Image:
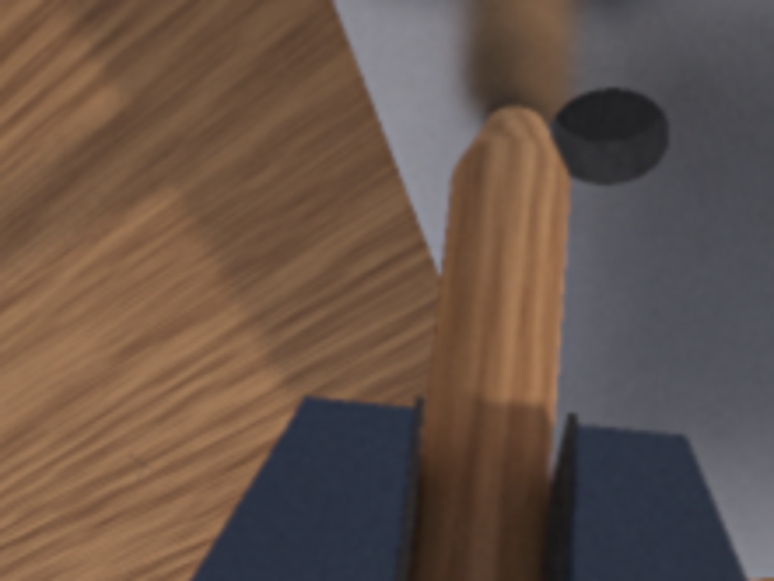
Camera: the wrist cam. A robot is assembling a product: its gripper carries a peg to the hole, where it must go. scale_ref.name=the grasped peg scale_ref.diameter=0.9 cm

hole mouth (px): (608, 138)
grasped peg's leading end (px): (515, 128)
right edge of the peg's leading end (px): (544, 129)
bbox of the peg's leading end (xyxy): [485, 106, 544, 149]
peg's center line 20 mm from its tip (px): (496, 344)
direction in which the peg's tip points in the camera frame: [0.09, -0.91, 0.39]
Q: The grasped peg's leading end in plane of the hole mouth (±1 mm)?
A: yes
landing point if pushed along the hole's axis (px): (515, 125)
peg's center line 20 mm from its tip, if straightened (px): (505, 326)
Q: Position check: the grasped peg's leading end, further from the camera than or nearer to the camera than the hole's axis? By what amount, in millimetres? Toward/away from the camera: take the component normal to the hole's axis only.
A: 1.4 mm nearer
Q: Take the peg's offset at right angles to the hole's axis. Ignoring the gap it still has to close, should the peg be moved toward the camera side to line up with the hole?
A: No
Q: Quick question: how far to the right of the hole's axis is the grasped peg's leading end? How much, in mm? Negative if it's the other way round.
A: -7.2
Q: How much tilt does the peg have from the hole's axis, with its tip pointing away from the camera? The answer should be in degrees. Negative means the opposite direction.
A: -6
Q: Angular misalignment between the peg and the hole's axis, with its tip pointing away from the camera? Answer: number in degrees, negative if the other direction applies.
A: -6
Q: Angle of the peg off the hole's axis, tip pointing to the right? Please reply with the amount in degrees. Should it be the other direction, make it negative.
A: 2
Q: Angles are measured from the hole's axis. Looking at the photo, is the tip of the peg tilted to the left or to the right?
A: To the right.
